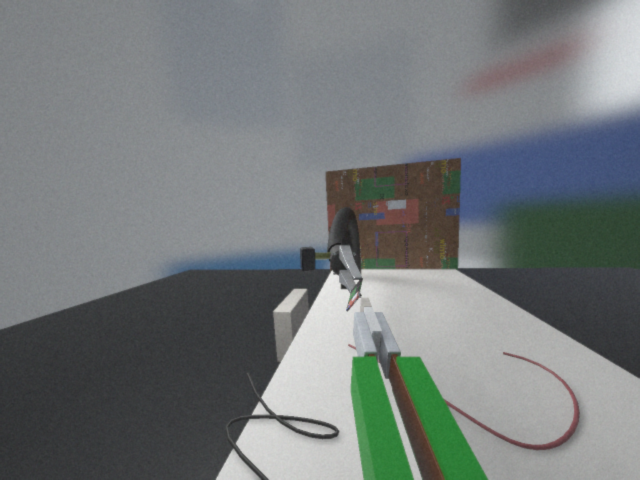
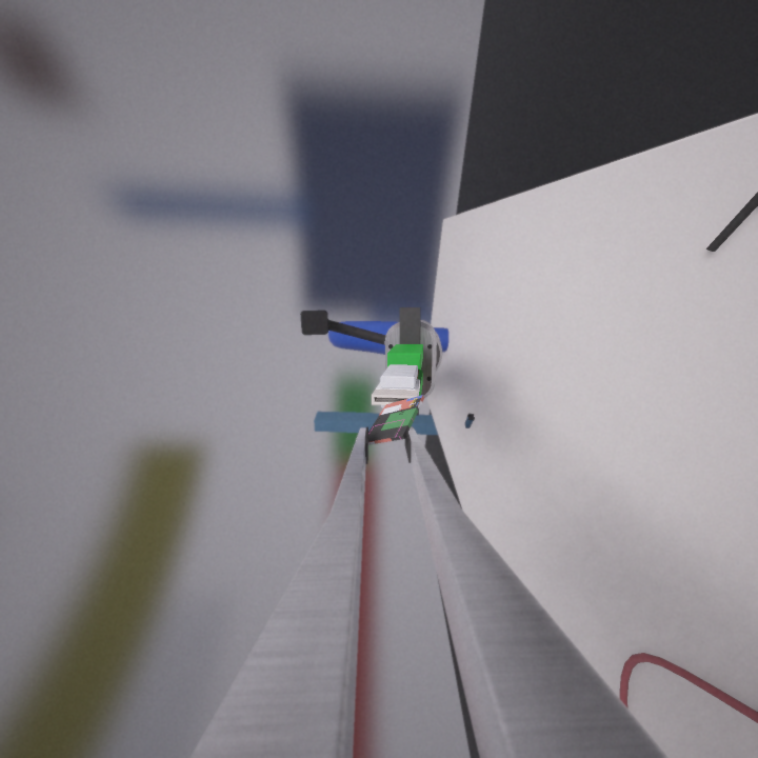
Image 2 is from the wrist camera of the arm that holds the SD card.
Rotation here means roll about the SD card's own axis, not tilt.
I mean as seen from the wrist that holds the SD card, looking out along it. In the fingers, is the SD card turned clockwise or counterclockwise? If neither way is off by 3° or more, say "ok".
counterclockwise

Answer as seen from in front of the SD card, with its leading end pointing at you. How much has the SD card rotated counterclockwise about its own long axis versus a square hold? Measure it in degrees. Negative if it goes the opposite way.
-31
